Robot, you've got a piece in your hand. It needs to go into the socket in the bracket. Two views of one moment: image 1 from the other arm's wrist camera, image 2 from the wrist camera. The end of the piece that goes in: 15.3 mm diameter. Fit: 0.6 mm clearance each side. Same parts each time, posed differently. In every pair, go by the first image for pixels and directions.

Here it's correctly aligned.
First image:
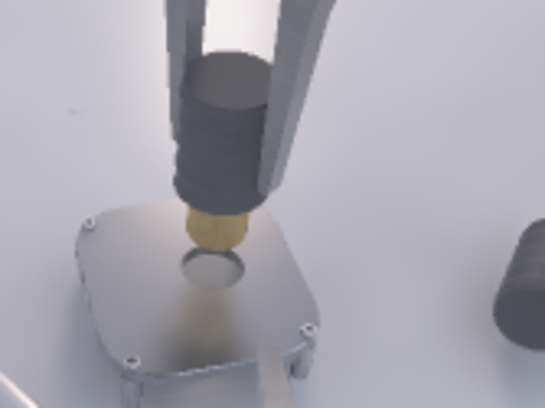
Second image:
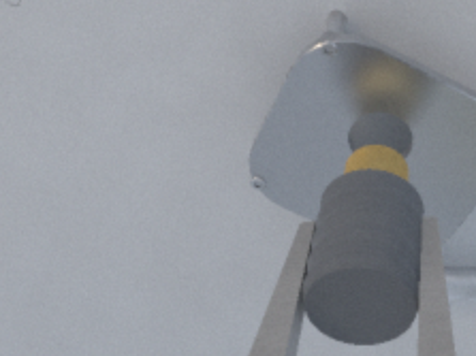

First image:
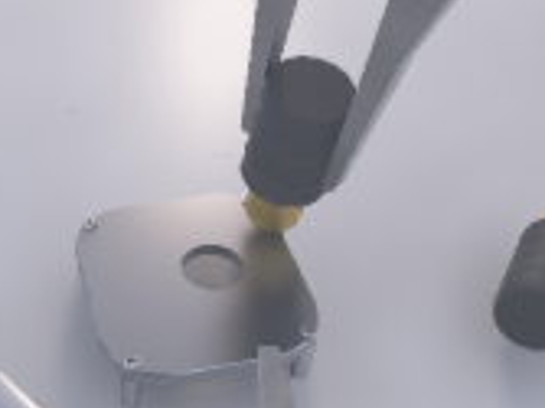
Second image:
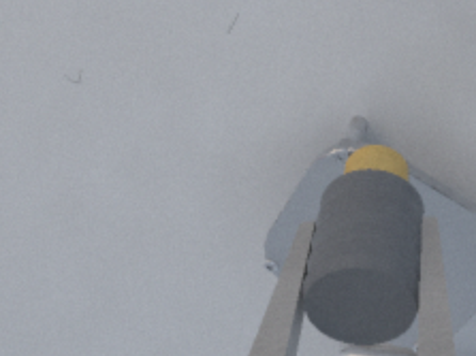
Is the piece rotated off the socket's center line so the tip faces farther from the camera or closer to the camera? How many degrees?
8 degrees farther
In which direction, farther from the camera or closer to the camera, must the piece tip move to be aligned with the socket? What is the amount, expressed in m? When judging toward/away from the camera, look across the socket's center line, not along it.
0.0205 m closer
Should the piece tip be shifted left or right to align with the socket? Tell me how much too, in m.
0.0137 m left
